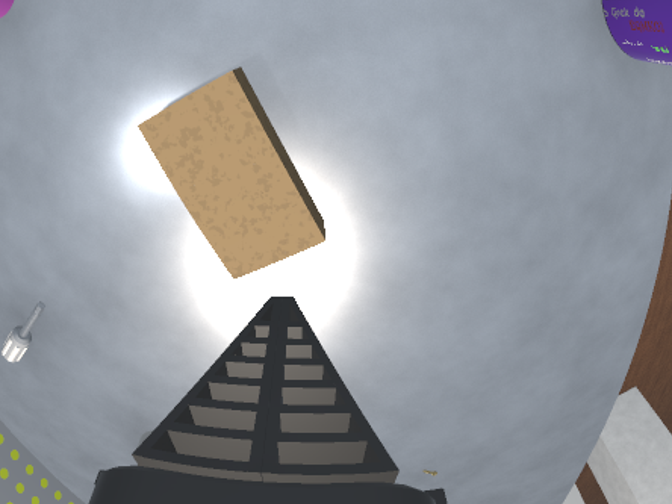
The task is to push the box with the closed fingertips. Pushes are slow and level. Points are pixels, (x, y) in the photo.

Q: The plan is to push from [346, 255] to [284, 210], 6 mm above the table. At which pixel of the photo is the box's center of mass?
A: [235, 177]

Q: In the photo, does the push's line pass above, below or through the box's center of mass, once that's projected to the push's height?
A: Through it

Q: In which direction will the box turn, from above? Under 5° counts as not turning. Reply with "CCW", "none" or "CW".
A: none
